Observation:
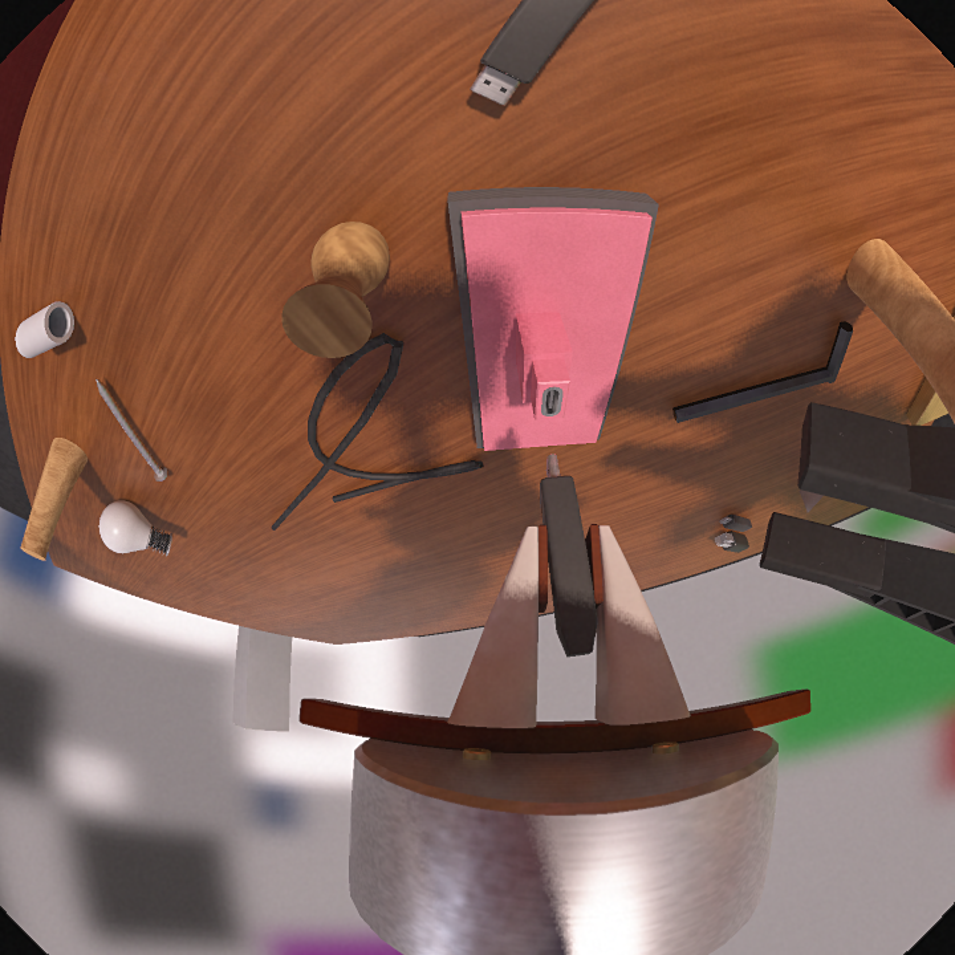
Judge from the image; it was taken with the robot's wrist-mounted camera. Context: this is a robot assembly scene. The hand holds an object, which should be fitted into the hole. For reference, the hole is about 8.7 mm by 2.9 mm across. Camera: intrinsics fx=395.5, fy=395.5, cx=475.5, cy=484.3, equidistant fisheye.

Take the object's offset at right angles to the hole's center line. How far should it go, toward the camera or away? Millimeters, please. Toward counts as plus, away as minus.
+12 mm

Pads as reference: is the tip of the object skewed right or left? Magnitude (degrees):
6° left

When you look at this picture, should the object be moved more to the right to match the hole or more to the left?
right

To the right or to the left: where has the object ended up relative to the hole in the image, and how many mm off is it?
To the left, 3 mm

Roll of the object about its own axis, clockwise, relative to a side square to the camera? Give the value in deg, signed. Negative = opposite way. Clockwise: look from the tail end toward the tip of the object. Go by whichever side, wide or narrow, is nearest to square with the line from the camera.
8
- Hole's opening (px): (551, 402)
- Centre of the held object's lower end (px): (551, 462)
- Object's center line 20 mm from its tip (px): (563, 536)
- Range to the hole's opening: 9.6 cm
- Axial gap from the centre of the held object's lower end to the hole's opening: 10 mm
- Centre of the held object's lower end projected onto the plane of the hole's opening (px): (545, 432)
